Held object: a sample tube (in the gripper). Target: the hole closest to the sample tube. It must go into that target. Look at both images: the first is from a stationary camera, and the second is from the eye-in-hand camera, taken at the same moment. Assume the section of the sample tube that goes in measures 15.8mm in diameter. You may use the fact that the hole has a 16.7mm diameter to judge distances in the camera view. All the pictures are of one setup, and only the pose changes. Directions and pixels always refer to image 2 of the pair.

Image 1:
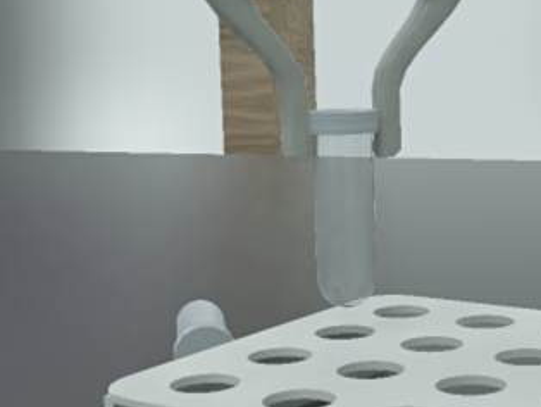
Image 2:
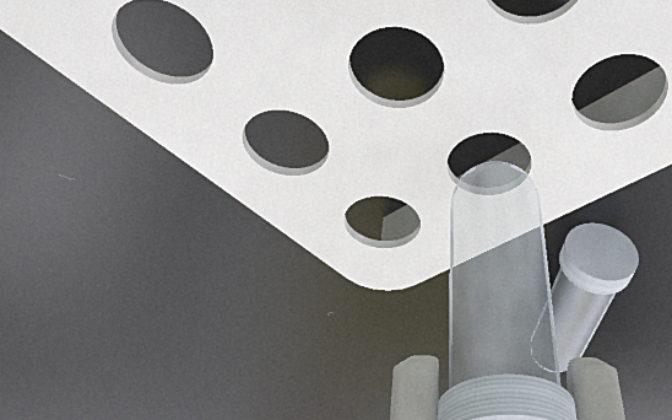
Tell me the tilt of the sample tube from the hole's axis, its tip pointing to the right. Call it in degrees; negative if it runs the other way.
0
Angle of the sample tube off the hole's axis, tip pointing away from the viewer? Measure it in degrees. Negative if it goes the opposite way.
0
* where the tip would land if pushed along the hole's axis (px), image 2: [492, 146]

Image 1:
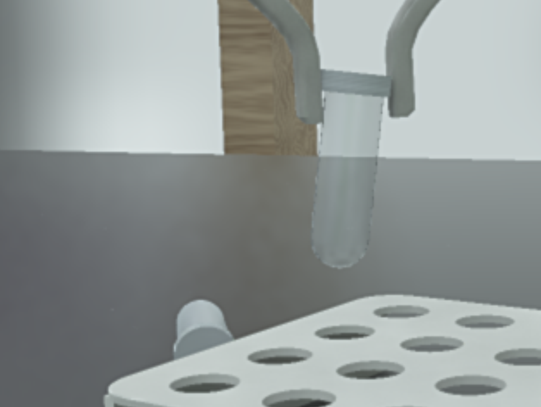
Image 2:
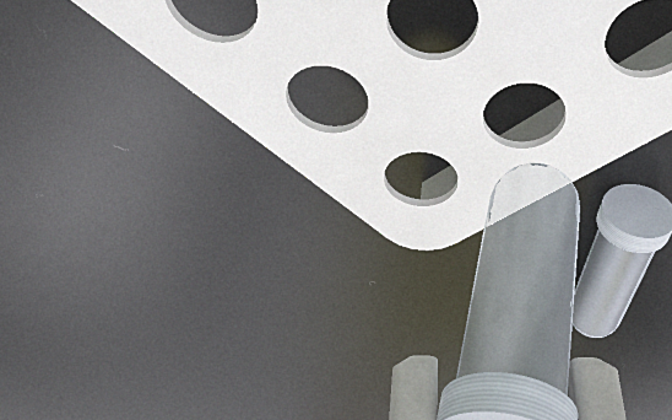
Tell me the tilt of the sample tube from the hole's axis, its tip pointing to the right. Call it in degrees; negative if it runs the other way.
8
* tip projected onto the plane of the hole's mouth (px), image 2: [533, 113]
